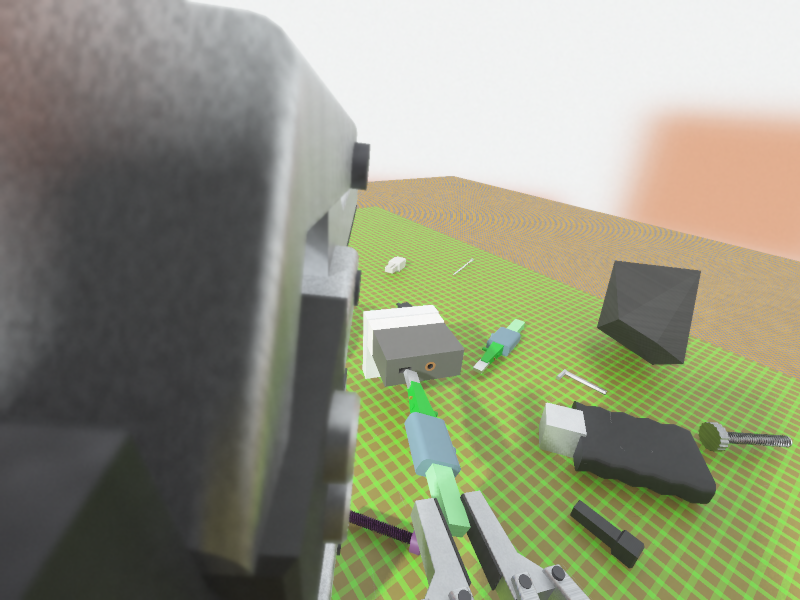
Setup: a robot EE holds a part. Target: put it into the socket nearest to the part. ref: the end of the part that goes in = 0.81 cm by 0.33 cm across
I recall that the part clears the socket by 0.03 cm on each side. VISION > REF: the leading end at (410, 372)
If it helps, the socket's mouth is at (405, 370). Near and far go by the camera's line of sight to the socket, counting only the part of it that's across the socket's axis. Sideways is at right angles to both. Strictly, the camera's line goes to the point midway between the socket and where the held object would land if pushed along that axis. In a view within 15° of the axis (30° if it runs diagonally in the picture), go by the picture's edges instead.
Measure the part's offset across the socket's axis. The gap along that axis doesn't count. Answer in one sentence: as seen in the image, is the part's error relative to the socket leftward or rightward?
Its error is rightward.

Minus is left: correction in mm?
-2.2 mm

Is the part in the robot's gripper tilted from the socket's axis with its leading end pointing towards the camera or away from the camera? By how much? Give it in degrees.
3 degrees away

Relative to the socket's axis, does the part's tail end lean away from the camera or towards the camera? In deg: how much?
3 degrees towards

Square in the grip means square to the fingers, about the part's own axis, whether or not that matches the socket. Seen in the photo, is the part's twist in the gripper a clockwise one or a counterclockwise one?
It's a clockwise twist.

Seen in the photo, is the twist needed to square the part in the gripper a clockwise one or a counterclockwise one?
It's a counterclockwise twist.

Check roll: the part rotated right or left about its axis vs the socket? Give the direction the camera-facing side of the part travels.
right

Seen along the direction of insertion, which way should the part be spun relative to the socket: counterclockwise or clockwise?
It should be spun counterclockwise.

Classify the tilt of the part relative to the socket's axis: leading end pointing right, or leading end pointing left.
right

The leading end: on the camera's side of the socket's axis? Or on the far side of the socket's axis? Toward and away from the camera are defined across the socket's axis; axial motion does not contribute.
camera's side

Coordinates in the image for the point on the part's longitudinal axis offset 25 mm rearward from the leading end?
(417, 399)

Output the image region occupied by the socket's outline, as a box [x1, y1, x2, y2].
[398, 366, 411, 373]

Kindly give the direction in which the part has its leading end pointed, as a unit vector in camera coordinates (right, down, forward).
[-0.16, -0.46, 0.87]

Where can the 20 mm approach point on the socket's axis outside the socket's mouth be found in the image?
(415, 389)

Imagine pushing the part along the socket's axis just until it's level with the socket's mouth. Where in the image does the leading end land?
(406, 365)
